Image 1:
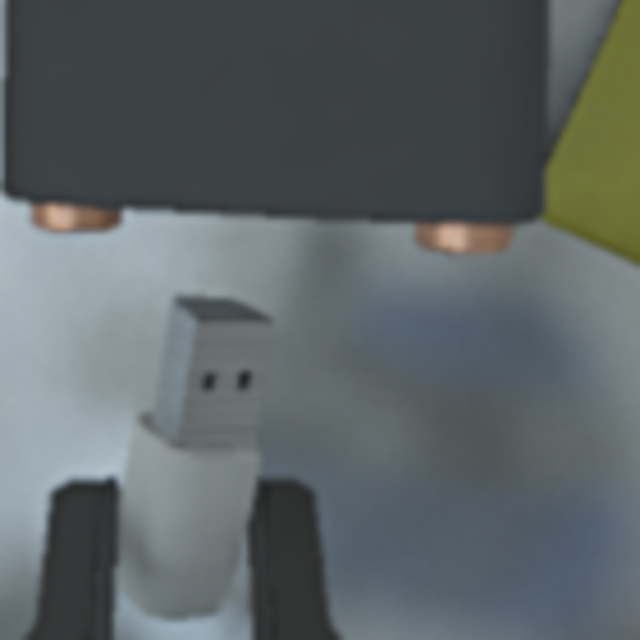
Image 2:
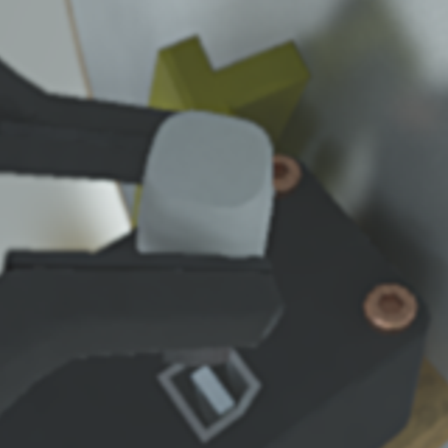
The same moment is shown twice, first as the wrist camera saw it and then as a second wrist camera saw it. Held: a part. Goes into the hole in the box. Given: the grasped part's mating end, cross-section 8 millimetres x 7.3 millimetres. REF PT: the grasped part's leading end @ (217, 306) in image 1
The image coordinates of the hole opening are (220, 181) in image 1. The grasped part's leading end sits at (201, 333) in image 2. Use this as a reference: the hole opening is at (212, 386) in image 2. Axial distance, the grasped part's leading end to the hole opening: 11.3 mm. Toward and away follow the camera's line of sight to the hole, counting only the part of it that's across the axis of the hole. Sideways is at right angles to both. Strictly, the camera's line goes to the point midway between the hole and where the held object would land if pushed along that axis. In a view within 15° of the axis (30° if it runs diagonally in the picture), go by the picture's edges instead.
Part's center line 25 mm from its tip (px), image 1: (175, 556)
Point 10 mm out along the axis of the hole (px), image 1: (217, 292)
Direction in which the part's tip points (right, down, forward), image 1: [0.15, -0.99, -0.06]
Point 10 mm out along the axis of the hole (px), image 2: (201, 340)
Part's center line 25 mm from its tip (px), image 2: (206, 191)
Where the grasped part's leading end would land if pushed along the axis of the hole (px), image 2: (212, 385)
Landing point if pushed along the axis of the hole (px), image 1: (221, 180)
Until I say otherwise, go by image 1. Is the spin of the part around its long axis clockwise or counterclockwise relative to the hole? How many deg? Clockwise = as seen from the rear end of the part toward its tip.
Clockwise, 41°
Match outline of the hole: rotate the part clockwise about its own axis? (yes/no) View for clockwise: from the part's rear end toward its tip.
No
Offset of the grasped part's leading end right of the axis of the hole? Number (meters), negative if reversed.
0.0000
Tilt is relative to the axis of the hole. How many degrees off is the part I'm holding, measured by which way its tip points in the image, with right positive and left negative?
7°
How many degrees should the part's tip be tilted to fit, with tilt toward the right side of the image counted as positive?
-7°
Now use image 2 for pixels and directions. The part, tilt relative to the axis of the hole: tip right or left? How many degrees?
Left, 6°
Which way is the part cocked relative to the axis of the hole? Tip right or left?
Left
